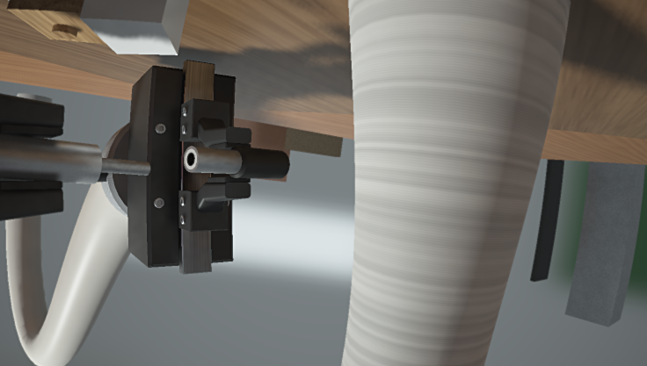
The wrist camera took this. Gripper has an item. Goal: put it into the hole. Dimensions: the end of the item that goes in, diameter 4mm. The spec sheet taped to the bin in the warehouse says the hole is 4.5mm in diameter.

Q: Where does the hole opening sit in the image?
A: (190, 159)
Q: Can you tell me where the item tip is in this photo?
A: (148, 168)
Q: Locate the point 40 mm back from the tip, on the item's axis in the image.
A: (19, 157)
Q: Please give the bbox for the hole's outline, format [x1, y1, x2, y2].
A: [186, 152, 195, 166]
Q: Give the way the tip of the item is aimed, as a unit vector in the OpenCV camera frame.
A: [0.57, 0.08, 0.82]
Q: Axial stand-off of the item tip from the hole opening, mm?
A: 16.0 mm
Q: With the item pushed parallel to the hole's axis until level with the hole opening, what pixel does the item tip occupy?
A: (190, 170)
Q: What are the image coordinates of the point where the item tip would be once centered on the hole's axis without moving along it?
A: (148, 156)
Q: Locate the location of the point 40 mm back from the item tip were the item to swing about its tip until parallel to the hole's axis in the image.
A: (18, 162)
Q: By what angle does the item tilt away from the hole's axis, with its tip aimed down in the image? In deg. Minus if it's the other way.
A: +1.9
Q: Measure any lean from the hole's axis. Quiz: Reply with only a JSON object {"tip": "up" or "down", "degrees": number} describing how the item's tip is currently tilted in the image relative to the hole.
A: {"tip": "down", "degrees": 1.9}
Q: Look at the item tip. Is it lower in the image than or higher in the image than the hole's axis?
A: Lower
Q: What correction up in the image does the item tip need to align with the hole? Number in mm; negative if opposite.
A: +3.7
